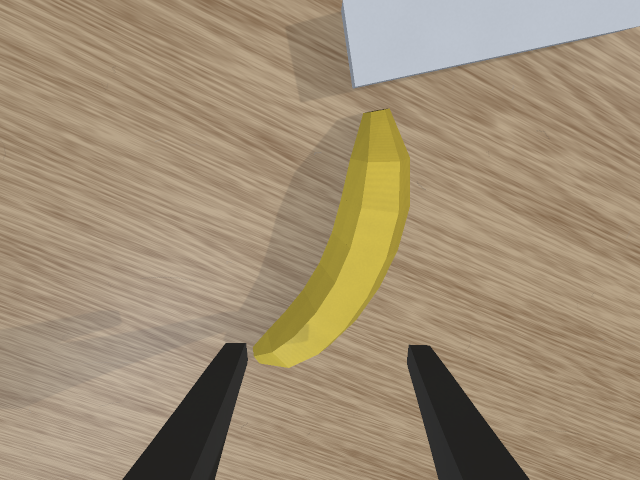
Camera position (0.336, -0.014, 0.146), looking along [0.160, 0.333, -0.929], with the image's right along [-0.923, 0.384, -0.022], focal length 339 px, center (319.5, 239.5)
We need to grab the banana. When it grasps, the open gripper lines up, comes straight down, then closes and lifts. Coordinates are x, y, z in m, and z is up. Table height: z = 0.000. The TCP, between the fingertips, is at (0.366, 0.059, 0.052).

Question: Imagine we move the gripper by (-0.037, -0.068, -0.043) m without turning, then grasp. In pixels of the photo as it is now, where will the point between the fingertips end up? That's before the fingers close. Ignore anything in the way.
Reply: (350, 111)

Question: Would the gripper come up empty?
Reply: Yes

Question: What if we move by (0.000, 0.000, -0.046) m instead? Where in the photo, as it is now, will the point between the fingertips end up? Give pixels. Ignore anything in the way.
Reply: (327, 285)

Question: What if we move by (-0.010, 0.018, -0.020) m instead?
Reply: (365, 345)

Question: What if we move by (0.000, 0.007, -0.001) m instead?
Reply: (334, 364)

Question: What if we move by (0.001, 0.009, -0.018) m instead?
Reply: (332, 339)

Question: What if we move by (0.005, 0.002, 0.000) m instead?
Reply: (314, 360)

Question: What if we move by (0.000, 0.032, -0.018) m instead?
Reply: (355, 379)

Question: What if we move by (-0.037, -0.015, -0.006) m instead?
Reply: (414, 272)
